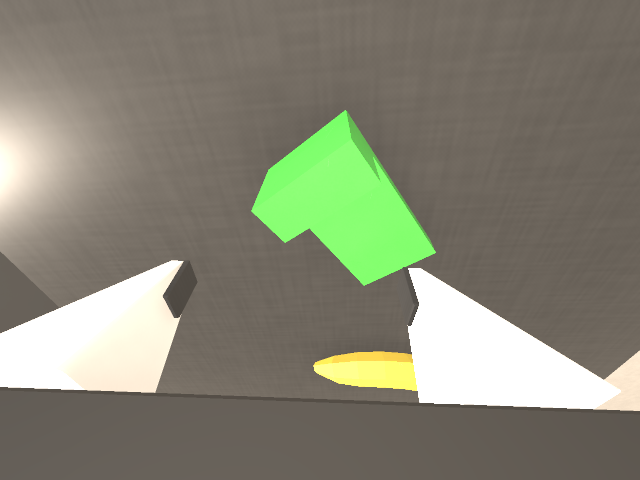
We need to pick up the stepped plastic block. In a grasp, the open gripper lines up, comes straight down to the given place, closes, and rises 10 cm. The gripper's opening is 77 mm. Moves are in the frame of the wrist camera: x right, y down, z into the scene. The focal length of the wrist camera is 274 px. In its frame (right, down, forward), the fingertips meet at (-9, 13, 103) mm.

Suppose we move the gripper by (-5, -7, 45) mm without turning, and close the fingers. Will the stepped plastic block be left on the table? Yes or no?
Yes

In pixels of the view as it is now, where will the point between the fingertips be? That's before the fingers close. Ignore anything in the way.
(294, 251)

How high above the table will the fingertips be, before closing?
27 mm

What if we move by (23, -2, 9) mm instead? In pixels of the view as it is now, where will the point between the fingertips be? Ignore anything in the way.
(353, 267)

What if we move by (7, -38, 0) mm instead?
(314, 173)
